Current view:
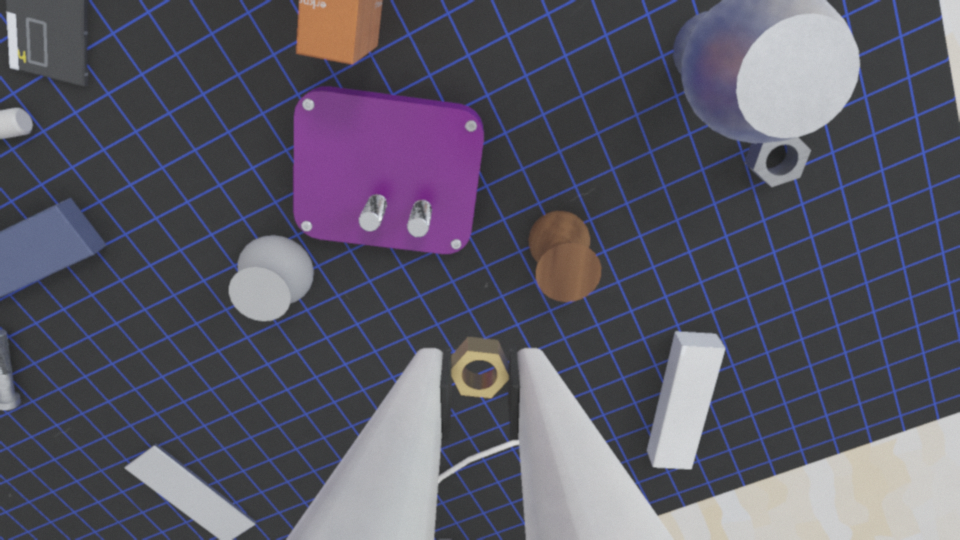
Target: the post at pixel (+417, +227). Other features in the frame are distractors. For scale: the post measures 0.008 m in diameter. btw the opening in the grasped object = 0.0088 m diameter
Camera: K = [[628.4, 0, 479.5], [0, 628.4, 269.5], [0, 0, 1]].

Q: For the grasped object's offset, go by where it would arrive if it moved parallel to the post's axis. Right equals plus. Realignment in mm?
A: -23.1 mm
